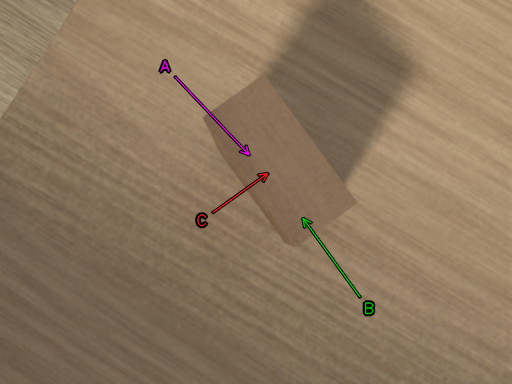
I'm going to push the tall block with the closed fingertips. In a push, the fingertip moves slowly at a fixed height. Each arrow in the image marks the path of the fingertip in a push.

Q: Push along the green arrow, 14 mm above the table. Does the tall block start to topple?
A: No.
